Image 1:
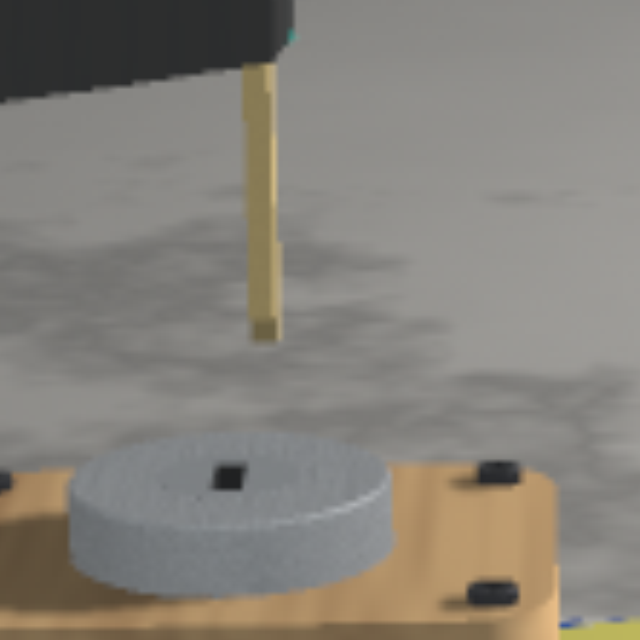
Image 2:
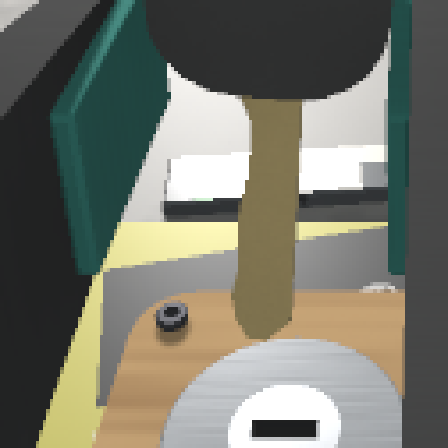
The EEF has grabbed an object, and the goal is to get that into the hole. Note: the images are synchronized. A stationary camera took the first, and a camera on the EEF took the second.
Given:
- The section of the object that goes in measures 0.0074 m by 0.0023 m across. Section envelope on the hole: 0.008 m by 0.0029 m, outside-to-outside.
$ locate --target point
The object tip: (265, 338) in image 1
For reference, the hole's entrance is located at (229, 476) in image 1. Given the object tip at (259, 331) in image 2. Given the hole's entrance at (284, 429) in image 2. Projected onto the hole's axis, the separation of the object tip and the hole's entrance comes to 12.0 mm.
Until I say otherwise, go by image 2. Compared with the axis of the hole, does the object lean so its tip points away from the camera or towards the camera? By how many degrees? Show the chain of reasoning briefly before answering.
If it were straight, the object would be seen about 45° from end-on
It's seen about 45° from end-on
Its rear end leans 45 - 45 = 0°
So: 0 degrees

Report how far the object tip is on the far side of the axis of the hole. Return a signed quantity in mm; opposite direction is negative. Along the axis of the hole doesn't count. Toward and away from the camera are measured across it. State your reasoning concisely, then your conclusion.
Image 2: tip at (259, 331), hole at (284, 429)
Image 1: tip at (265, 338), hole at (229, 476)
Let g be the gap along the axis, d the offset away from image 2's camera, and s the offset to the right in image 2
s ≈ -2.0 mm
In image 2 it looks 10.9 mm out along the axis: 0.64 g + 0.77 d + 0.01 s = 10.9
In image 1 it looks 12.2 mm out along the axis: 0.96 g + 0.03 d - 0.29 s = 12.2
Solving: g = 12.0 mm, d = 4.2 mm
So: 4.2

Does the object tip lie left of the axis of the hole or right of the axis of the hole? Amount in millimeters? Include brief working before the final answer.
Tip at (259, 331), hole at (284, 429)
Gap along the axis ≈ 12.0 mm
Pushed straight in, it lands at (265, 403)
Its miss has a component of 16.7 px left
Scale that way ≈ 8.44 px/mm
Offset = 16.7 / 8.44 = 2.0 mm
So: left, 2.0 mm

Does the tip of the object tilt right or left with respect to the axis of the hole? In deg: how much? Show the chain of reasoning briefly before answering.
Tip at (259, 331)
30 mm back along its center line: (266, 118)
If it were straight, that would be at (239, 121)
The difference has a component of 27.1 px right
At about 9.66 px/mm, that's 27.1 / 9.66 = 2.8 mm
Its rear end leans asin(2.8 / 30) = 5° that way, so its tip points left
So: left, 5 degrees

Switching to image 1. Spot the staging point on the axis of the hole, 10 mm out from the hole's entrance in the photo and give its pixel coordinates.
(223, 369)

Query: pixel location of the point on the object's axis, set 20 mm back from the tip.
(259, 121)

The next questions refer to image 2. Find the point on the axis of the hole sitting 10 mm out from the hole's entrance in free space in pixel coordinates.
(279, 369)

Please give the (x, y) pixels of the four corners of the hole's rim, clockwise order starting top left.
(253, 419), (319, 419), (317, 440), (249, 440)

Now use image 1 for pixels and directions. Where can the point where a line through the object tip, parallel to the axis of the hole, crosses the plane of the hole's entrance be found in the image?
(272, 466)

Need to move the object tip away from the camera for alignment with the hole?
no

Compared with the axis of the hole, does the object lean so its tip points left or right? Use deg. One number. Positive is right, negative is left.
-1
